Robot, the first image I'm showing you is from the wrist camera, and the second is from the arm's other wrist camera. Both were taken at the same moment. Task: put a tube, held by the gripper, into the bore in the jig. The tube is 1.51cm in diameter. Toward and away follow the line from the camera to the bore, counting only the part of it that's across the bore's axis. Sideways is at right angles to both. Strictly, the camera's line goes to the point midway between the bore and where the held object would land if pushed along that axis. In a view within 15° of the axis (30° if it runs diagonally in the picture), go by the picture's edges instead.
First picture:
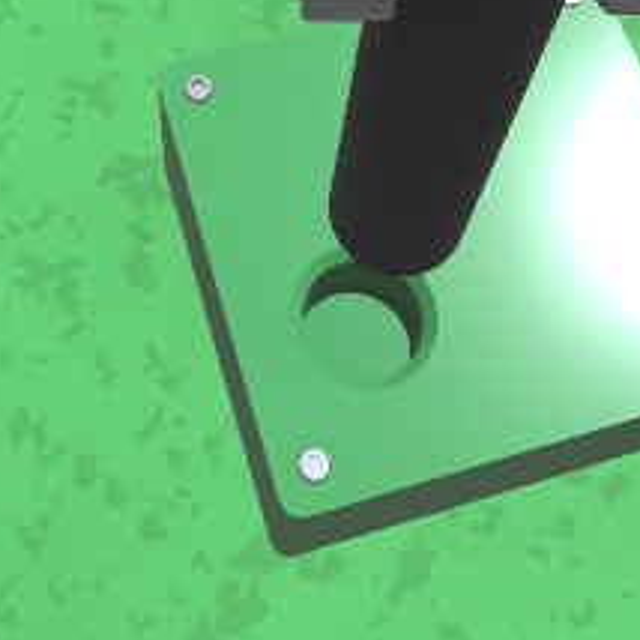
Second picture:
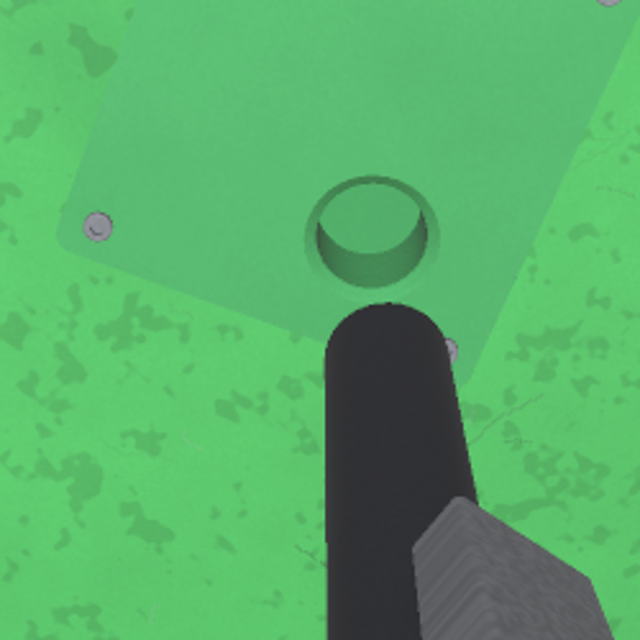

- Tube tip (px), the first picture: (396, 209)
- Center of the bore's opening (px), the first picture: (363, 315)
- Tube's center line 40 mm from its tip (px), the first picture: (448, 41)
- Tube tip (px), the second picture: (386, 360)
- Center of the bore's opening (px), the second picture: (372, 240)
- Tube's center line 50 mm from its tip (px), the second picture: (410, 595)
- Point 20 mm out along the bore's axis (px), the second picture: (377, 292)
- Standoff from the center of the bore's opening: 40.9 mm
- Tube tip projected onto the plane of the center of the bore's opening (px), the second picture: (374, 242)
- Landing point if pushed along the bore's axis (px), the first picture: (363, 319)
